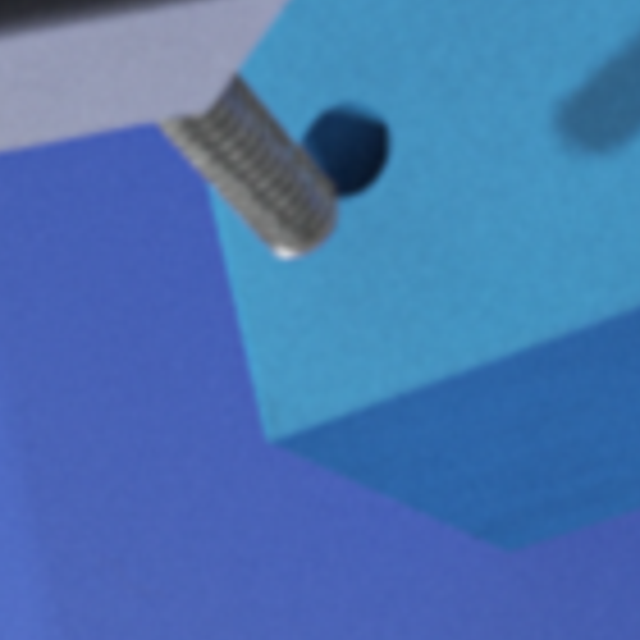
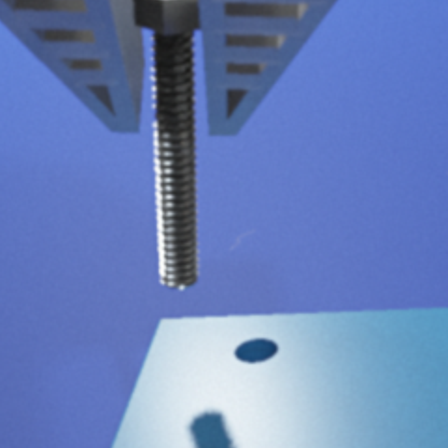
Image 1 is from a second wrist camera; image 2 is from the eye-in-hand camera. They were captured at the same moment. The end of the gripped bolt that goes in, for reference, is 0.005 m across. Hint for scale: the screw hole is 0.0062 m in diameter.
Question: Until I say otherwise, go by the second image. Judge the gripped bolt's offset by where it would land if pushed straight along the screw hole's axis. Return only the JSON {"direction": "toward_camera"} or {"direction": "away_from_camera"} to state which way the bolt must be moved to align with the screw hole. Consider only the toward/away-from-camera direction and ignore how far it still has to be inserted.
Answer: {"direction": "toward_camera"}
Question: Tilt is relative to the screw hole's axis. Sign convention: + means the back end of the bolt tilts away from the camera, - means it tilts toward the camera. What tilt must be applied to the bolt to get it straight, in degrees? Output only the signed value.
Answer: +6
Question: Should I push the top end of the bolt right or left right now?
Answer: Left
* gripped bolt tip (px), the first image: [301, 219]
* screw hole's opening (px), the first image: [344, 150]
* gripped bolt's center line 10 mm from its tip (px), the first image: [228, 134]
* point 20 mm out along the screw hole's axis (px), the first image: [197, 37]
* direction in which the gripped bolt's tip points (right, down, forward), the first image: [0.40, 0.27, 0.87]
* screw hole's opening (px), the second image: [256, 350]
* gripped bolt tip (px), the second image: [180, 279]
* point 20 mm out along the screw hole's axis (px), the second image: [235, 218]
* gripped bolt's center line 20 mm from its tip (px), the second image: [175, 139]
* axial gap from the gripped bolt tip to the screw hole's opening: 0.012 m
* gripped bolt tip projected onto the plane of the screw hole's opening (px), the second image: [195, 354]
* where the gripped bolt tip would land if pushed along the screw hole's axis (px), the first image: [382, 274]
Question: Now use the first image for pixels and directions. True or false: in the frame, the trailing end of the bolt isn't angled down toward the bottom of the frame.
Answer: True
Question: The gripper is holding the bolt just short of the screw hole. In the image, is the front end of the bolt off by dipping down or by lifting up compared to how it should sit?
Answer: down
